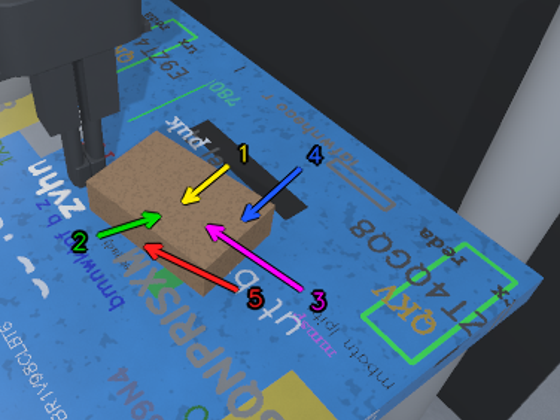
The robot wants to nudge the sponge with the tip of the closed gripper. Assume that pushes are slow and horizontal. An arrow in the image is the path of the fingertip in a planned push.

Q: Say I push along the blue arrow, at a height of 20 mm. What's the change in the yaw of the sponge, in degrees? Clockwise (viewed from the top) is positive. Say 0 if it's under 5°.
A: 20
